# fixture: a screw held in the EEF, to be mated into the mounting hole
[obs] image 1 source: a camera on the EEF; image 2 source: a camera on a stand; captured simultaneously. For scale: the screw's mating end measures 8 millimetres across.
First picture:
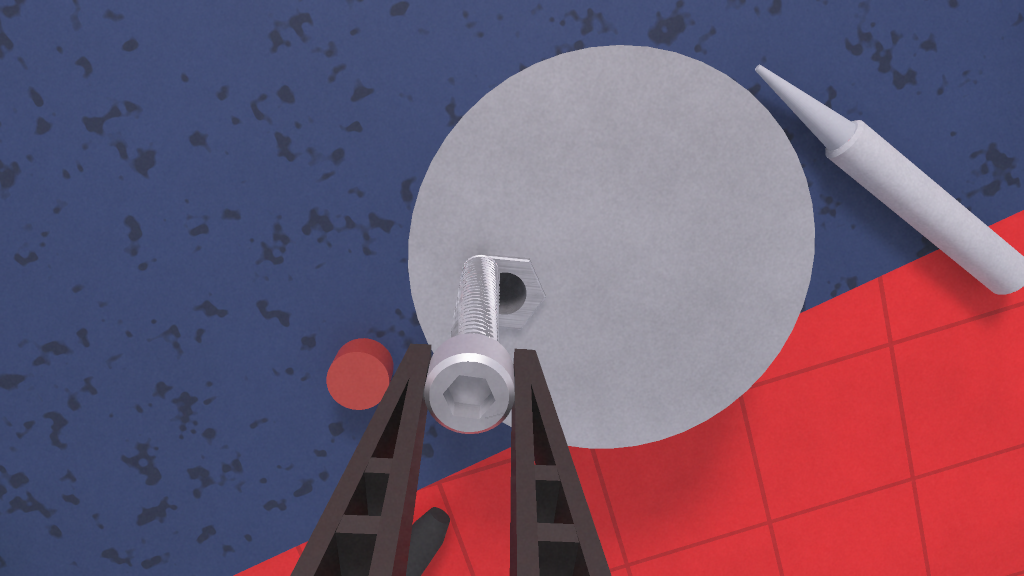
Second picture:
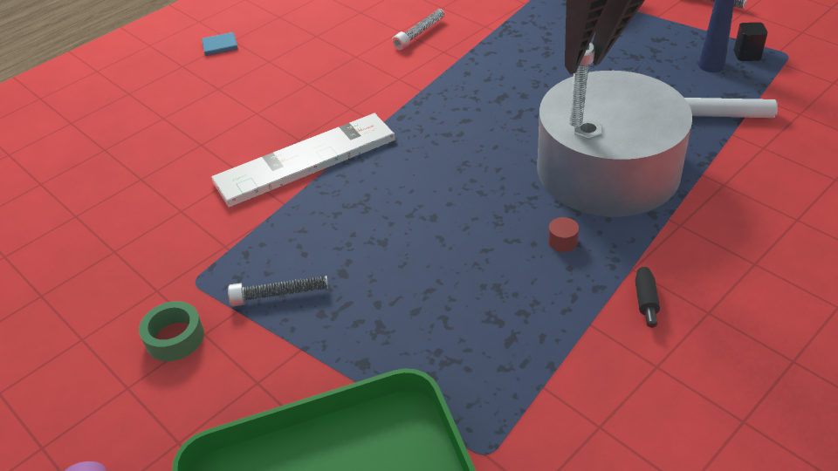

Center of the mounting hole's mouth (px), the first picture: [504, 293]
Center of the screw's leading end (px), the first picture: [480, 271]
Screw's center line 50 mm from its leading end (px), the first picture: [470, 382]
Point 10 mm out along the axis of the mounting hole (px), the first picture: [507, 306]
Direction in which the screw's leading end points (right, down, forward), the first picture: [-0.01, -0.33, 0.94]
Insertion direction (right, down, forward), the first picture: [-0.06, -0.25, 0.97]
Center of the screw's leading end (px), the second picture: [575, 122]
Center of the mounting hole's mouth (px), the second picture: [588, 127]
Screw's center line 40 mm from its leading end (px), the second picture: [581, 68]
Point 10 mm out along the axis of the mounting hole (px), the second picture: [589, 113]
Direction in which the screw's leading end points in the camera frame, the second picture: [0.06, 0.64, 0.77]
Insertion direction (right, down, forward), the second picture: [0.06, 0.72, 0.70]
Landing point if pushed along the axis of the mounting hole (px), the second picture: [575, 126]
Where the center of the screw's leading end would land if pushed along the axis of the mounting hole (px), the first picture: [480, 269]
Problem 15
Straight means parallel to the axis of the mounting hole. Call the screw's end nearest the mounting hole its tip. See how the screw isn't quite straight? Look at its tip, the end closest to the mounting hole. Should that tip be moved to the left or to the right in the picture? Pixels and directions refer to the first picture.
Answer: Left
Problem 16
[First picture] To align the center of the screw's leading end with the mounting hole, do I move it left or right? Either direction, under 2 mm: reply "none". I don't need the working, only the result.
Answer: Right
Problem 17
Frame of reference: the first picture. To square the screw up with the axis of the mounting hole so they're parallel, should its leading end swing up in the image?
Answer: No
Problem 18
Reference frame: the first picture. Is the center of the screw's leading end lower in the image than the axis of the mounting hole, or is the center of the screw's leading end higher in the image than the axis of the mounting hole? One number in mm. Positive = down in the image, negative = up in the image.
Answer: -5.5
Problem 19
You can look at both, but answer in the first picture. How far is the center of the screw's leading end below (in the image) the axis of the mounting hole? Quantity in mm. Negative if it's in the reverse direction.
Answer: -5.5
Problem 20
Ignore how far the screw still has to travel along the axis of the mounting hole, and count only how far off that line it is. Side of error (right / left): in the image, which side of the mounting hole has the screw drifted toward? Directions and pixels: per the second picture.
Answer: Left
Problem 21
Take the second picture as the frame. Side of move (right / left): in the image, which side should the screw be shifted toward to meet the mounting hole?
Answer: Right
